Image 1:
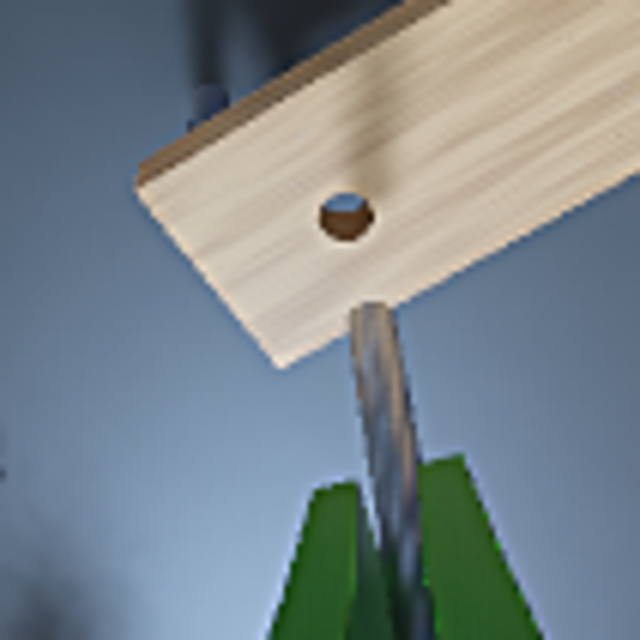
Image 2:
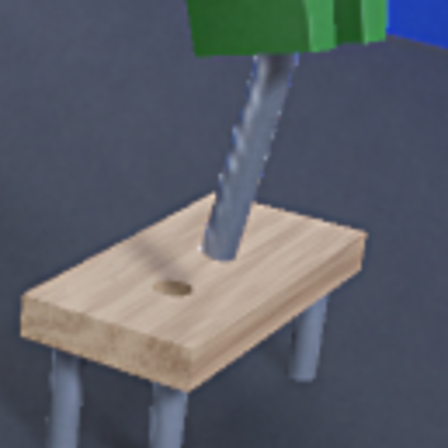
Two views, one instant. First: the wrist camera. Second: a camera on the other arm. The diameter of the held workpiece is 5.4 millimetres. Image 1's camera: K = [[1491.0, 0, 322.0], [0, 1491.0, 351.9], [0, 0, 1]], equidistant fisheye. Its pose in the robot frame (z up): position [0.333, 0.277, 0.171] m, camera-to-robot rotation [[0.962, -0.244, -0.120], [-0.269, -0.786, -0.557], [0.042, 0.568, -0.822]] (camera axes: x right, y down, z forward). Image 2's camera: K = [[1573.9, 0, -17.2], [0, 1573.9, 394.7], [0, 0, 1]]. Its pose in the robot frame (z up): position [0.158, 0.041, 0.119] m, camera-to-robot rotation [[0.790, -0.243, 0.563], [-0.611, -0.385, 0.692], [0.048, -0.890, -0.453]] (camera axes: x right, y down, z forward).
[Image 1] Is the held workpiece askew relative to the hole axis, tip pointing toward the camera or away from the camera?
Toward
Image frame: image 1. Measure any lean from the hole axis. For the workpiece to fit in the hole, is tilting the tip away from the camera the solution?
Yes
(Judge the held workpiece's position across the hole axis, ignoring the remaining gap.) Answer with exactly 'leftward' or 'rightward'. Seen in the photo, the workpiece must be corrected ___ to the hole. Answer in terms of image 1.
leftward
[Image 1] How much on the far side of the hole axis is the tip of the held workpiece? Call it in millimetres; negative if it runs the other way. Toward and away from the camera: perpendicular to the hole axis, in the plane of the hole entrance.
8.1
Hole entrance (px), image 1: (345, 217)
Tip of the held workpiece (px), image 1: (370, 319)
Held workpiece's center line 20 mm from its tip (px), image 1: (394, 457)
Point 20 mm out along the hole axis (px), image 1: (356, 315)
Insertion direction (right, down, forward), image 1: [-0.04, -0.57, 0.82]
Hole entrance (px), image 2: (172, 288)
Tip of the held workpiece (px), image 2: (218, 252)
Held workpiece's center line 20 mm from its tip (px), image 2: (255, 129)
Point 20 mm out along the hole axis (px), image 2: (186, 162)
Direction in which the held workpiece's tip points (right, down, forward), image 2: [-0.17, 0.80, 0.58]
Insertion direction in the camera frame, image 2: [-0.05, 0.89, 0.45]
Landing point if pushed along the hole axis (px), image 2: (211, 306)
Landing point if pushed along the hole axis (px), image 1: (365, 277)
